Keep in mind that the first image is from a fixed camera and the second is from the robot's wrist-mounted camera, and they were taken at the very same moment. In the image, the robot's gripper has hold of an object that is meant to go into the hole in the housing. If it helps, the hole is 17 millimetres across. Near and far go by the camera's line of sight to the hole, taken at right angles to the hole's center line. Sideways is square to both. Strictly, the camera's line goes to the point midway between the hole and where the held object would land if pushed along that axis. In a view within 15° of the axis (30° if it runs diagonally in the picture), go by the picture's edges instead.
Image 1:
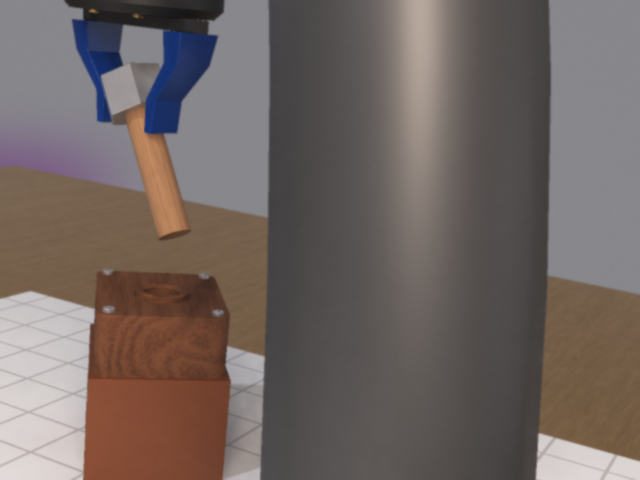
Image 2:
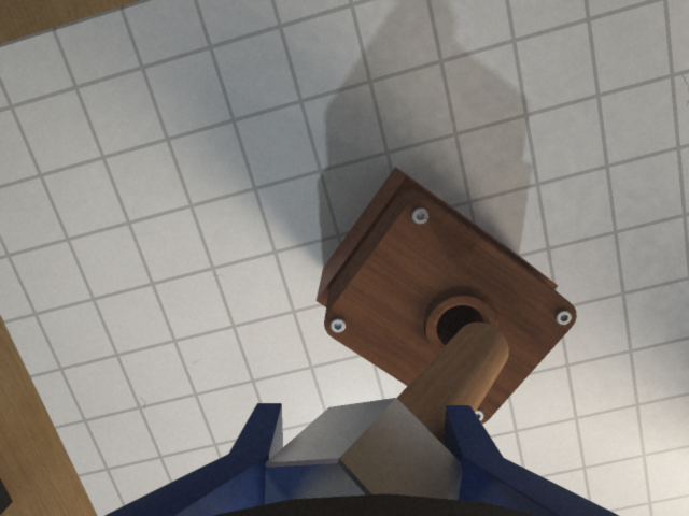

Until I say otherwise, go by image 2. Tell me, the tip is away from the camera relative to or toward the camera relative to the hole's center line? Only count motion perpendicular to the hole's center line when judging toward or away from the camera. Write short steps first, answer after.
Image 2: tip at (481, 347), hole at (461, 329)
Image 1: tip at (174, 235), hole at (162, 289)
Let g be the gap along the axis, d the offset away from image 2's camera, and s the offset to the right in image 2
s ≈ 2.7 mm
In image 2 it looks 7.1 mm out along the axis: 0.45 g + 0.89 d - 0.02 s = 7.1
In image 1 it looks 25.7 mm out along the axis: 0.96 g - 0.26 d - 0.1 s = 25.7
Solving: g = 25.7 mm, d = -5.0 mm
Answer: Toward
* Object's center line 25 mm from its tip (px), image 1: (160, 184)
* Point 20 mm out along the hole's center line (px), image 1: (164, 248)
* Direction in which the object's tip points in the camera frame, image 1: [0.29, 0.95, -0.14]
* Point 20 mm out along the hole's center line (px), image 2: (475, 355)
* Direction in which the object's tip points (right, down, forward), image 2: [0.52, -0.23, 0.82]
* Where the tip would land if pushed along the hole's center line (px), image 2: (462, 314)
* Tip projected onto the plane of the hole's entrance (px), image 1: (171, 288)

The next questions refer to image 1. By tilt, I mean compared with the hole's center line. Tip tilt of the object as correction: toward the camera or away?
As correction, the tip should be tilted 24° away from the camera.

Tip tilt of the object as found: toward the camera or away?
As found, the tip is tilted 24° toward the camera.
